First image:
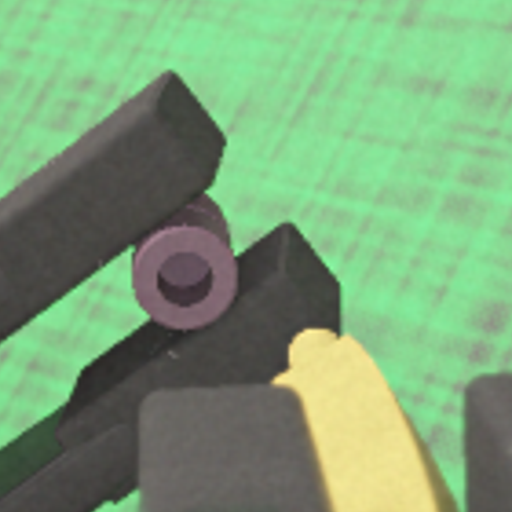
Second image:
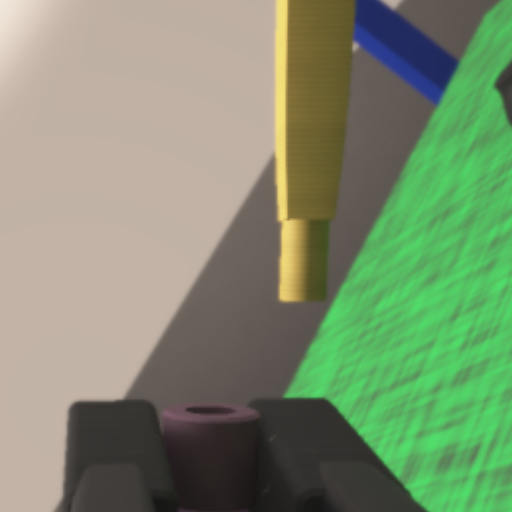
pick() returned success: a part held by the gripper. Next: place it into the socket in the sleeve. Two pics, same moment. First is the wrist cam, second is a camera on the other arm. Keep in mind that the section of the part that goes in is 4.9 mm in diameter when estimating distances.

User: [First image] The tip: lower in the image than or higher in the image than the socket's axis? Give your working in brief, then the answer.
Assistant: Tip at (316,354), socket at (184,279)
Gap along the axis ≈ 11.0 mm
Pushed straight in, it lands at (306,324)
Its miss has a component of 44.9 px toward the bottom of the picture
Scale that way ≈ 10.45 px/mm
Offset = 44.9 / 10.45 = 4.3 mm
=> Lower
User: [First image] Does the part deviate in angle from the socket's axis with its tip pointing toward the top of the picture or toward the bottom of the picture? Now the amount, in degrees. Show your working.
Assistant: Tip at (316,354)
30 mm back along its center line: (354,463)
If it were straight, that would be at (354,463)
The difference has a component of 0.0 px toward the bottom of the picture
At about 13.34 px/mm, that's 0.0 / 13.34 = 0.0 mm
Its rear end leans asin(0.0 / 30) = 0° that way
=> 0 deg
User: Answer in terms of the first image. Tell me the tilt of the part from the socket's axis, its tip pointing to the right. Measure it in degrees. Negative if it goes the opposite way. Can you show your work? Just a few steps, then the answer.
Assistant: Tip at (316,354)
30 mm back along its center line: (354,463)
If it were straight, that would be at (354,463)
The difference has a component of 0.0 px to the right
At about 14.03 px/mm, that's 0.0 / 14.03 = 0.0 mm
Its rear end leans asin(0.0 / 30) = 0° that way
=> 0
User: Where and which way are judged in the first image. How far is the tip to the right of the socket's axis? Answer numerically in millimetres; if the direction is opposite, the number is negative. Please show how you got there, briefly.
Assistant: Tip at (316,354), socket at (184,279)
Gap along the axis ≈ 11.0 mm
Pushed straight in, it lands at (306,324)
Its miss has a component of 121.7 px to the right
Scale that way ≈ 10.74 px/mm
Offset = 121.7 / 10.74 = 11.3 mm
=> 11.3
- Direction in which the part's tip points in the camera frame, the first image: [0.01, -0.25, 0.97]
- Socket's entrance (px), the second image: (210,410)
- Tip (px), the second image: (302,300)
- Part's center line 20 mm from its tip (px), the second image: (310,108)
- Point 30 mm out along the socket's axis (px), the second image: (218,109)
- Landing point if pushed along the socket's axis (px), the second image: (298,401)
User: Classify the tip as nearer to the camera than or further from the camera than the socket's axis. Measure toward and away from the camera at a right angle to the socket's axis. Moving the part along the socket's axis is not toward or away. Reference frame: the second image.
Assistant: Further
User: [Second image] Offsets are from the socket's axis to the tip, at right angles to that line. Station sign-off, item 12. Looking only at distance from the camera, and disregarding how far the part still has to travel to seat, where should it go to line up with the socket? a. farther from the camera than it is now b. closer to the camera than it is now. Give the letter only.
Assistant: b
